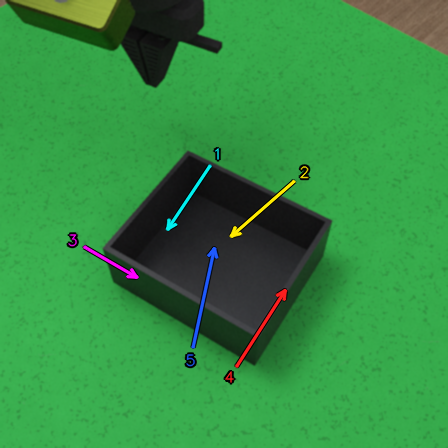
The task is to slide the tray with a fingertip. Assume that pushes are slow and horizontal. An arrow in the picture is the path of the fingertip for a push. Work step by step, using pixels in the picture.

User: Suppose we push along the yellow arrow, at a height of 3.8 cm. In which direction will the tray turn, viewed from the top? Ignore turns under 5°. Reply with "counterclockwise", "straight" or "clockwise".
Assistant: Center of mass: (219, 257)
Path: (293, 181) to (231, 235)
Looking along the push, its line passes 0.1 cm left of the center of mass.
That leaves almost no lever to turn it.
Answer: straight
